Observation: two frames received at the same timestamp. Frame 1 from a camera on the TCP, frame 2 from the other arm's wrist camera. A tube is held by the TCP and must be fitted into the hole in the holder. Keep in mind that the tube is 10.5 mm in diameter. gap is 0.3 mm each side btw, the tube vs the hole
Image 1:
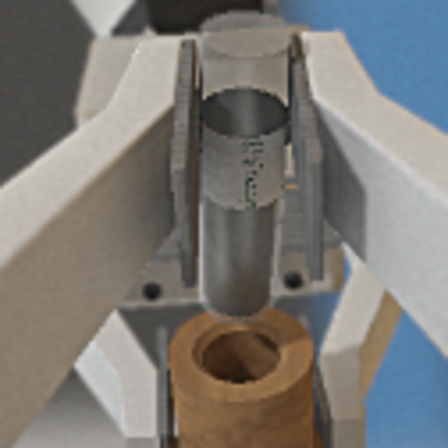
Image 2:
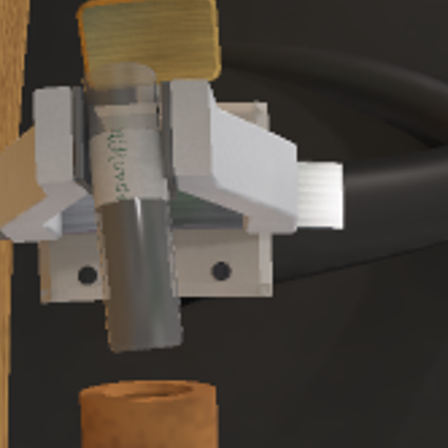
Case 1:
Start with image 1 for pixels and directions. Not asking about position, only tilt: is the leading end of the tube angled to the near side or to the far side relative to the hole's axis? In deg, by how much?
6° to the far side

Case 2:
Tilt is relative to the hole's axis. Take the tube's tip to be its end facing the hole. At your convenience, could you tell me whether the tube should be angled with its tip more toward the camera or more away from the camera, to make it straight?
Toward

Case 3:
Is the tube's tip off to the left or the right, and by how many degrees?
The left, 4°

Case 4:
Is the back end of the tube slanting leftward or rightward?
It slants rightward.

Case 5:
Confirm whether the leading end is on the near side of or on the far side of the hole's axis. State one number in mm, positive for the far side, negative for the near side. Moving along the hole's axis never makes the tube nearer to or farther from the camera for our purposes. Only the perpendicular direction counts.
+3.0

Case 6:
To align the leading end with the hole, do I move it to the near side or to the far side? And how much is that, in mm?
3.0 mm to the near side

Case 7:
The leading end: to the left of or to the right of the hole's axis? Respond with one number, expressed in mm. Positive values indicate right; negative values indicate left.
-0.1

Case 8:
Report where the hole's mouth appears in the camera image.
(240, 349)

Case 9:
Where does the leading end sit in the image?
(237, 300)

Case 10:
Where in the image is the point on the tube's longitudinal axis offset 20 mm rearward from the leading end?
(241, 187)

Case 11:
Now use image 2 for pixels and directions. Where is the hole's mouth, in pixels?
(148, 390)

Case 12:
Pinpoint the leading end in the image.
(146, 348)

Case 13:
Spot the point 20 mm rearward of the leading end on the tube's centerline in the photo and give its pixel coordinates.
(132, 212)

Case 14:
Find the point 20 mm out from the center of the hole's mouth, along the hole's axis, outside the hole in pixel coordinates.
(143, 255)

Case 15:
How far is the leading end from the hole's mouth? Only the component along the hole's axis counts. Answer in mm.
6.5 mm

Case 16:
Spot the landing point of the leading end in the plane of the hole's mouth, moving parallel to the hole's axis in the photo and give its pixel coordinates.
(147, 393)

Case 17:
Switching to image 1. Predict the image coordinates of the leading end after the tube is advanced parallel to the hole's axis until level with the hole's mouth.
(239, 335)
